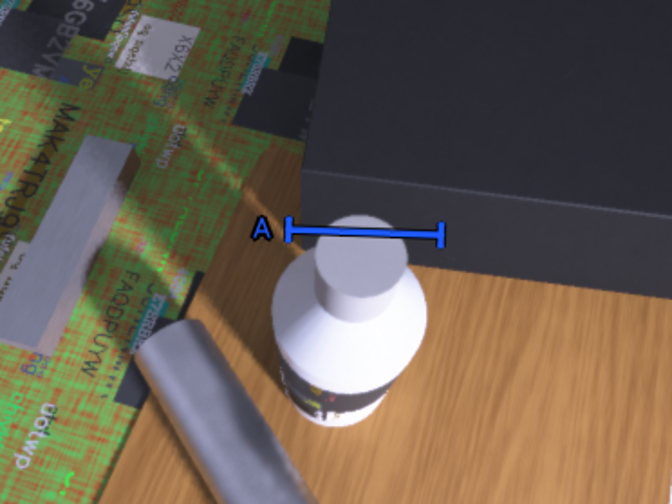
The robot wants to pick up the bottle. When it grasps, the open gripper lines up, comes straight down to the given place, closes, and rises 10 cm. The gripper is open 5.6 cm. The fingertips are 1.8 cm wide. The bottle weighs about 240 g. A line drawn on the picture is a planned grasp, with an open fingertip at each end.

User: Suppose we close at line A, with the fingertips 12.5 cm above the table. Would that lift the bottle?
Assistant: No.
